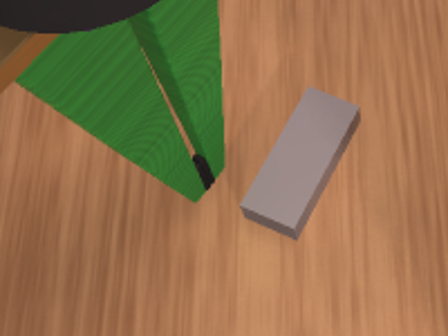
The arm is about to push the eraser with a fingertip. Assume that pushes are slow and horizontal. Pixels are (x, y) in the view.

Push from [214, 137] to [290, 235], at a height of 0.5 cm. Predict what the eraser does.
It slides, and turns counterclockwise by about 35° (seen from above).
